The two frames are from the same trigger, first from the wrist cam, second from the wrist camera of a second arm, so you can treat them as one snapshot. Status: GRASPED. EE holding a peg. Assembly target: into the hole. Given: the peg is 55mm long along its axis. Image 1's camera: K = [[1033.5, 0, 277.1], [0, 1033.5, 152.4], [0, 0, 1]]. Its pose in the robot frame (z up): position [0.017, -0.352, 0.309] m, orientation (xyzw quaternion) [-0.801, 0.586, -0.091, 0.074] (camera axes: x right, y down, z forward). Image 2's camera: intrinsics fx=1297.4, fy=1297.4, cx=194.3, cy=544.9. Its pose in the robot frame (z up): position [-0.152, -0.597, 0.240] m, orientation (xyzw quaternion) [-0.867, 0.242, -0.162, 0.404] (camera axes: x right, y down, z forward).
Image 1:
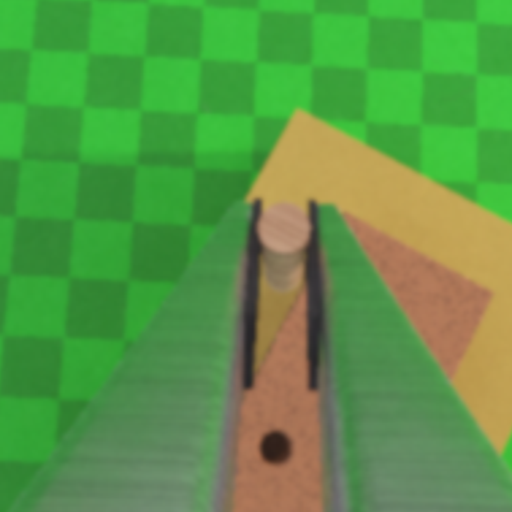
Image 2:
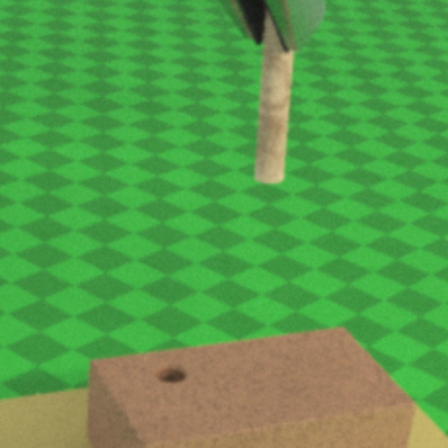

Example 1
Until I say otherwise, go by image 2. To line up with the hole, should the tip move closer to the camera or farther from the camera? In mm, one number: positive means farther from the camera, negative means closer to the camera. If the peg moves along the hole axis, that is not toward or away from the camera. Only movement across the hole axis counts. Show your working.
Tip at (268, 178), hole at (170, 373)
Gap along the axis ≈ 41.3 mm
Pushed straight in, it lands at (250, 326)
Its miss has a component of 54.9 px farther from the camera
Scale that way ≈ 1.95 px/mm
Offset = 54.9 / 1.95 = 28.2 mm
So: -28.2

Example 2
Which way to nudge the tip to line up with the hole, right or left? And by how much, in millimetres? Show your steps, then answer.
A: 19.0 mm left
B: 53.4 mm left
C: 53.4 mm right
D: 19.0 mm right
Tip at (268, 178), hole at (170, 373)
Gap along the axis ≈ 41.3 mm
Pushed straight in, it lands at (250, 326)
Its miss has a component of 74.0 px right
Scale that way ≈ 3.89 px/mm
Offset = 74.0 / 3.89 = 19.0 mm
So: A

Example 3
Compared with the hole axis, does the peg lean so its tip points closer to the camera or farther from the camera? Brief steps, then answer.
If it were straight, the peg would be seen about 68° from end-on
It's seen about 70° from end-on
Its tail end leans 70 - 68 = 2° farther from the camera, so its tip points closer to the camera
So: closer
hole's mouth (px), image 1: (275, 448)
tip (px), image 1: (283, 273)
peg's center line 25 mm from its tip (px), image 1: (283, 256)
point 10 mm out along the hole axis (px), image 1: (278, 450)
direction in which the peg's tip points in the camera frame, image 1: [0.00, 0.23, 0.97]
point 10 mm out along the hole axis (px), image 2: (173, 338)
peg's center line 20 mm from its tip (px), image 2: (274, 96)
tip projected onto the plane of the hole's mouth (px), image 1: (271, 293)
